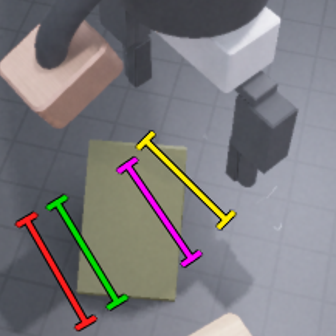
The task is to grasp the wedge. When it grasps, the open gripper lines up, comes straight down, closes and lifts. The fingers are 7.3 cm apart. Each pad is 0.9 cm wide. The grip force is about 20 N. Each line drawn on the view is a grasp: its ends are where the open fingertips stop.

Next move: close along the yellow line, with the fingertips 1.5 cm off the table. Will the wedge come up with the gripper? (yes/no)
no
